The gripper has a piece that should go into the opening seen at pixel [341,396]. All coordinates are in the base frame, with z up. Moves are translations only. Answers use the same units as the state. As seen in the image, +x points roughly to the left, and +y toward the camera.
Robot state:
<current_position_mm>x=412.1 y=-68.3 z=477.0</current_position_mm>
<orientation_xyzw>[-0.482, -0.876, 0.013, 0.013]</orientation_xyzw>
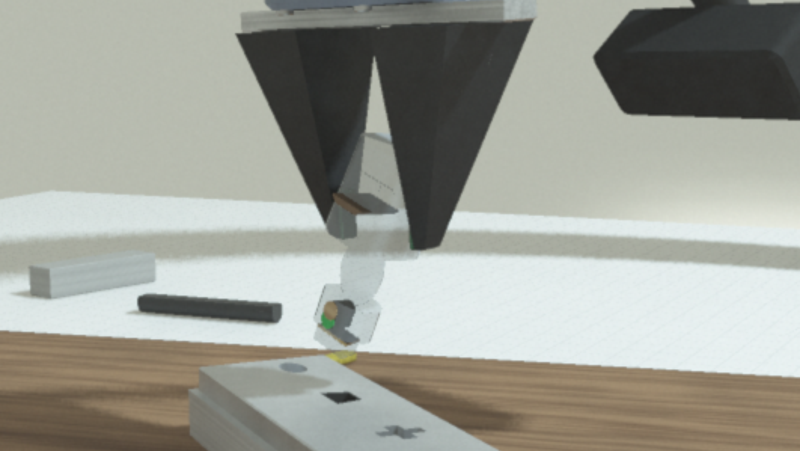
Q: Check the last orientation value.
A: [-0.482, -0.876, 0.013, 0.013]
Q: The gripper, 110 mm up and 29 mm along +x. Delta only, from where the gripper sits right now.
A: x=29.0 y=0.0 z=110.0
